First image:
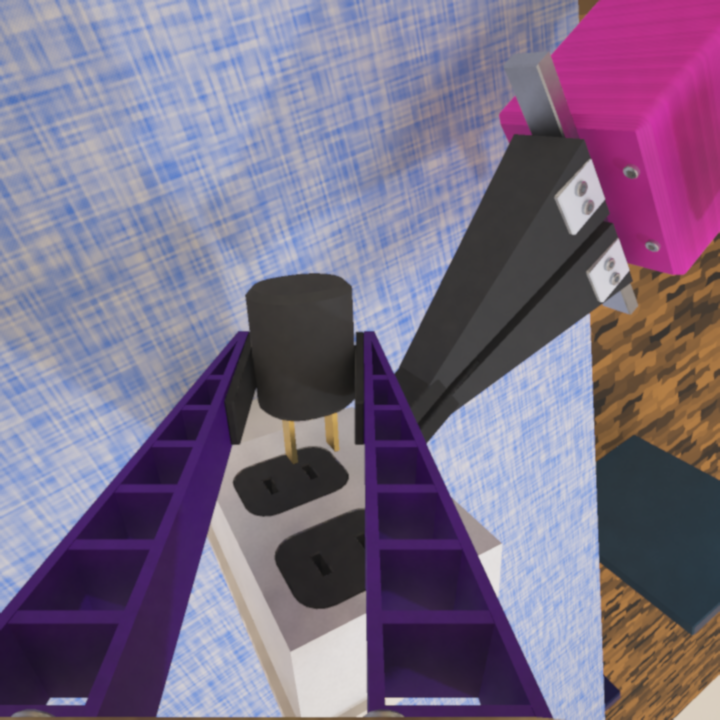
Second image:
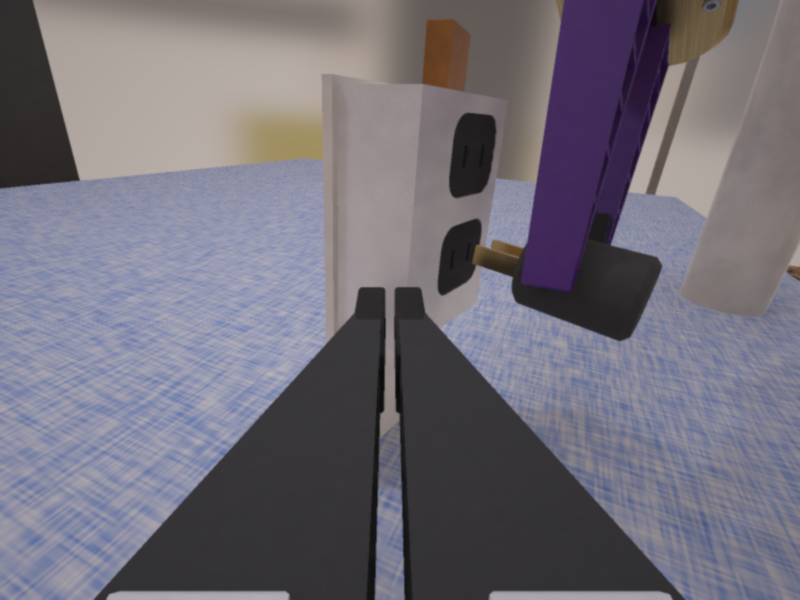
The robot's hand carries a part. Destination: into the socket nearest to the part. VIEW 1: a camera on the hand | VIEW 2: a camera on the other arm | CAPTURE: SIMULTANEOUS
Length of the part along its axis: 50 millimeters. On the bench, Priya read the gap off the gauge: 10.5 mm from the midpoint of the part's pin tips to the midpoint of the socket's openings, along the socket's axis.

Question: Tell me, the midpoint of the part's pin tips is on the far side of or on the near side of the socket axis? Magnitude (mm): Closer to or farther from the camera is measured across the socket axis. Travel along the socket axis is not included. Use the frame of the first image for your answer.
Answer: Near side, 3.6 mm

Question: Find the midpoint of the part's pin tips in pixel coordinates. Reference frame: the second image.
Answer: (483, 250)

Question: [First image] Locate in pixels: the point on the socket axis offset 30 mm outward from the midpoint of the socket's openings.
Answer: (278, 391)

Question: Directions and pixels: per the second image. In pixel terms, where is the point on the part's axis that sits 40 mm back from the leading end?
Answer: (607, 289)

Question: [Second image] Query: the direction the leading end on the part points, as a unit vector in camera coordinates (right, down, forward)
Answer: [-0.77, -0.35, 0.54]

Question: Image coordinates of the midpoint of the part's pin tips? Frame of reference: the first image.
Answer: (312, 453)

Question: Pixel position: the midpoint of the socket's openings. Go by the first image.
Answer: (290, 478)

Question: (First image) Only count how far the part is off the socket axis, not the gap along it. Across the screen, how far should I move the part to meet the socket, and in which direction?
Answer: 7.2 mm to the left

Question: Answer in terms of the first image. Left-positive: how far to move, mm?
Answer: 7.2 mm

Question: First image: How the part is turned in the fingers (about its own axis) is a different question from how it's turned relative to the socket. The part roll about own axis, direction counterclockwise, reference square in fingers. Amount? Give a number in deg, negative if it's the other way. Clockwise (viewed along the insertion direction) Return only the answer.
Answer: 26

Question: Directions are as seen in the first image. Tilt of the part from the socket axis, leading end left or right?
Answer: Left

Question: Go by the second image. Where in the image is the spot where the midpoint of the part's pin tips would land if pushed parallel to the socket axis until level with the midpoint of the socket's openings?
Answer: (455, 244)

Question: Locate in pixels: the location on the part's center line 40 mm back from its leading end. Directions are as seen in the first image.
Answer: (301, 320)

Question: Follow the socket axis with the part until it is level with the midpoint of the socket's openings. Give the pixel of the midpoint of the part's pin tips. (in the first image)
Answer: (315, 482)

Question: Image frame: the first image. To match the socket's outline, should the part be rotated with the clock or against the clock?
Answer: against

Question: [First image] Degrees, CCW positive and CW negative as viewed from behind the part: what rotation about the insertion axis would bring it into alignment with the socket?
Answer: 2°

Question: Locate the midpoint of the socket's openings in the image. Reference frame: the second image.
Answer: (460, 256)

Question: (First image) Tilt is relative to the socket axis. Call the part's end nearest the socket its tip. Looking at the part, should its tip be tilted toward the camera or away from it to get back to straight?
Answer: away

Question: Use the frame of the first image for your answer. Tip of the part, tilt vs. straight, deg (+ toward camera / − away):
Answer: 4°

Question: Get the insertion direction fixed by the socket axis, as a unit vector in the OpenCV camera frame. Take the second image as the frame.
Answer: [-0.80, -0.29, 0.52]
